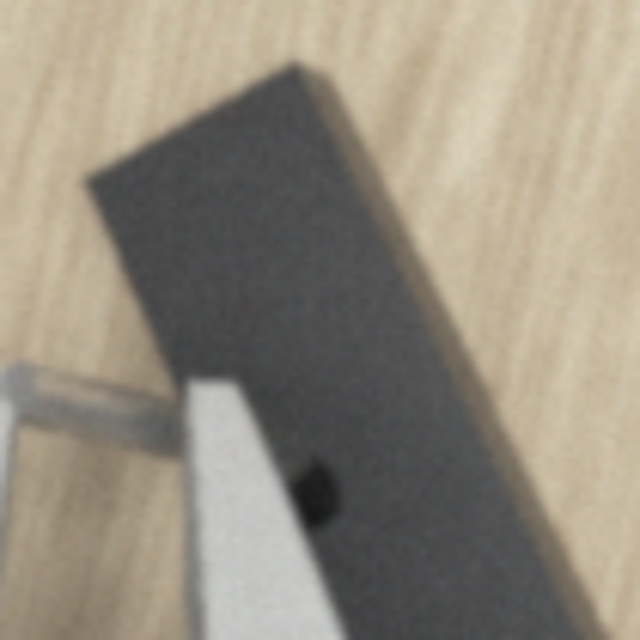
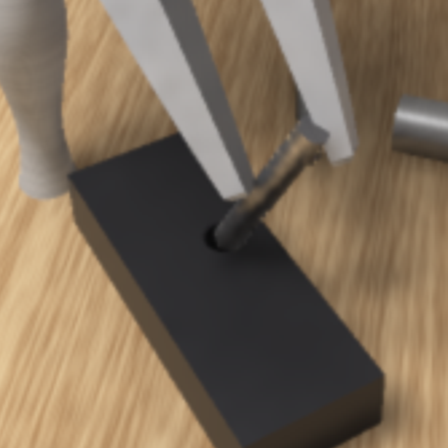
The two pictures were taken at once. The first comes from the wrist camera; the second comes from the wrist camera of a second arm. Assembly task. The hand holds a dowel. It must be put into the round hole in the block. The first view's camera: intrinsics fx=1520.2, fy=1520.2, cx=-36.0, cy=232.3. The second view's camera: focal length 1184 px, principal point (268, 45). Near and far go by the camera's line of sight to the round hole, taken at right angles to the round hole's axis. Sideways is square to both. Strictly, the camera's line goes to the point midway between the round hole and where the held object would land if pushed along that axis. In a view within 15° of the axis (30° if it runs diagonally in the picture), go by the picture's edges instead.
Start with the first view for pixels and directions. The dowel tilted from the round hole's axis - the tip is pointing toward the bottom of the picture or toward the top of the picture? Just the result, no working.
down
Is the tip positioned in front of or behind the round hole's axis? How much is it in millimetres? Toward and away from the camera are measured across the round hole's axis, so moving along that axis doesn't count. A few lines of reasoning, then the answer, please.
The first view: tip at (305, 461), round hole at (303, 494)
The second view: tip at (222, 246), round hole at (223, 236)
Let g be the gap along the axis, d the offset away from the first view's camera, and s the offset downward in the first view
s ≈ -4.4 mm
In the first view it looks -1.9 mm out along the axis: 0.3 g + 0.95 d + 0.03 s = -1.9
In the second view it looks -2.5 mm out along the axis: 0.68 g + 0.27 d + 0.68 s = -2.5
Solving: g = 1.7 mm, d = -2.4 mm
Answer: in front, 2.4 mm
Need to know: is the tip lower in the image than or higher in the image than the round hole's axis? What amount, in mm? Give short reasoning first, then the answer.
Tip at (305, 461), round hole at (303, 494)
Gap along the axis ≈ 1.6 mm
Pushed straight in, it lands at (308, 461)
Its miss has a component of 30.9 px toward the top of the picture
Scale that way ≈ 7.02 px/mm
Offset = 30.9 / 7.02 = 4.4 mm
Answer: higher, 4.4 mm
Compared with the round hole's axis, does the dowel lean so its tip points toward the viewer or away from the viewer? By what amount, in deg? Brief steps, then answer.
Tip at (305, 461)
50 mm back along its center line: (47, 399)
If it were straight, that would be at (182, 497)
The difference has a component of 114.5 px away from the viewer
At about 7.57 px/mm, that's 114.5 / 7.57 = 15.1 mm
Its back end leans asin(15.1 / 50) = 18° that way, so its tip points toward the viewer
Answer: toward, 18°
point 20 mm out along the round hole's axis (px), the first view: (261, 510)
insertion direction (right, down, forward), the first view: [0.48, 0.05, 0.87]
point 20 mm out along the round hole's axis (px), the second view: (221, 182)
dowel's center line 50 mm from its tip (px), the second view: (304, 142)
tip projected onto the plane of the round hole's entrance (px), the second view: (222, 250)
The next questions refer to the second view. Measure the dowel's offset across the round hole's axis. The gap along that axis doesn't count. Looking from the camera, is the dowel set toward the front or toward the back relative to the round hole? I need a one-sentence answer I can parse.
It is set toward the front.
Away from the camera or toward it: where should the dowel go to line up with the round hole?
Away from it
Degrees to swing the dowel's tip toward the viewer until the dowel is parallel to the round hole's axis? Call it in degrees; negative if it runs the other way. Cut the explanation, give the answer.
+13
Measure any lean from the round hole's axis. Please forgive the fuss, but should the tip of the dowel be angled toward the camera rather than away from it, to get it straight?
Yes
